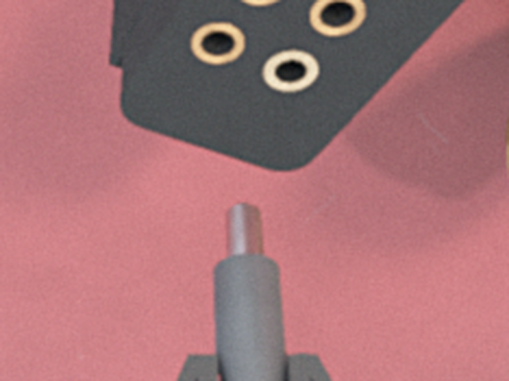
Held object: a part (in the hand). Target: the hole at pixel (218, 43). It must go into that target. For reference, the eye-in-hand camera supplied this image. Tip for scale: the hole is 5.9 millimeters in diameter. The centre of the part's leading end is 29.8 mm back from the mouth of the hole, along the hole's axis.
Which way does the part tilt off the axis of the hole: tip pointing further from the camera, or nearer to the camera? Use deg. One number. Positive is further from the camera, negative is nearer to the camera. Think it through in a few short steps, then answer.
If it were straight, the part would be seen about 53° from end-on
It's seen about 54° from end-on
Its rear end leans 54 - 53 = 1° further from the camera, so its tip points nearer to the camera
Answer: -1
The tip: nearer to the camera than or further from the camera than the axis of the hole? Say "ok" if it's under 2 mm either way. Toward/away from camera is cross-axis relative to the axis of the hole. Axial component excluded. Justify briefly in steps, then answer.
Tip at [242, 210], hole at [218, 43]
Gap along the axis ≈ 29.8 mm
Pushed straight in, it lands at [236, 71]
Its miss has a component of 28.8 px further from the camera
Scale that way ≈ 4.35 px/mm
Offset = 28.8 / 4.35 = 6.6 mm
Answer: further
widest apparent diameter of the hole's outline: 36 px
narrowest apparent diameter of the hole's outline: 26 px
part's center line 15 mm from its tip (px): [247, 295]
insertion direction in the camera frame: [0.00, -0.80, 0.60]
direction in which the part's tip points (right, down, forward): [-0.01, -0.82, 0.58]
